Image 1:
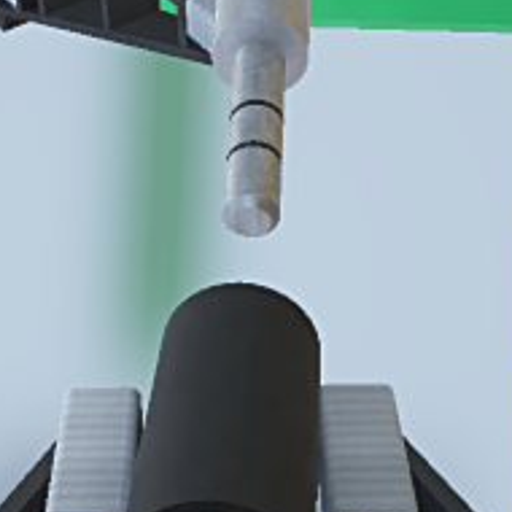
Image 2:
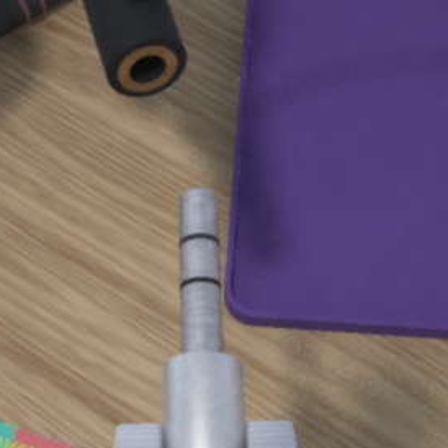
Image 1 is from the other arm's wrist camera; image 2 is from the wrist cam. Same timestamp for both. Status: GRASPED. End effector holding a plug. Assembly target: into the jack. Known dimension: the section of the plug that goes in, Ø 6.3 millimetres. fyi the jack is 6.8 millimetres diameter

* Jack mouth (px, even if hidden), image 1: [241, 348]
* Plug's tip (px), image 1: [250, 222]
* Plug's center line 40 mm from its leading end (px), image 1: [262, 11]
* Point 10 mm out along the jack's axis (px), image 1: [247, 293]
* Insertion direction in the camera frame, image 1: [-0.12, 0.50, -0.86]
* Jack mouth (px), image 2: [147, 69]
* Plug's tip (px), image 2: [198, 194]
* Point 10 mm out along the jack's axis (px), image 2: [163, 114]
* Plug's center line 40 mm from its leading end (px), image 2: [204, 432]
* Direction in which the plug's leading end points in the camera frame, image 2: [-0.01, -0.93, 0.36]
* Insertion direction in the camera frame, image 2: [-0.28, -0.90, 0.34]
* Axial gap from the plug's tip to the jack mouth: 27.2 mm
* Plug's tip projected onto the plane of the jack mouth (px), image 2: [153, 64]
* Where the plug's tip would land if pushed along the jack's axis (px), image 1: [233, 358]
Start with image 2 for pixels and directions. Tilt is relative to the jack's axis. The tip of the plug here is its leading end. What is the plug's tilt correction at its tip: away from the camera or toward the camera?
The tip needs 3° toward the camera.
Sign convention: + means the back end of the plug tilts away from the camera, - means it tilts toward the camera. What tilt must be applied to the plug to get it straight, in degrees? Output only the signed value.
+3
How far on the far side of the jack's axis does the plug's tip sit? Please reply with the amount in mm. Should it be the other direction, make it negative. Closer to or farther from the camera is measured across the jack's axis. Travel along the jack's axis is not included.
-0.5
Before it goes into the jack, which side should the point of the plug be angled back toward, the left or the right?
It should be angled back toward the left.
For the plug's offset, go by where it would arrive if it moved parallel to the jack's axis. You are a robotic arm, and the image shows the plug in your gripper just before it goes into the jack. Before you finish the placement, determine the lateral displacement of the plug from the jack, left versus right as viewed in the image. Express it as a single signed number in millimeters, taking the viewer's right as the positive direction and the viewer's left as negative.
+1.2 mm
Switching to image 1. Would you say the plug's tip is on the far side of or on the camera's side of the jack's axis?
Far side
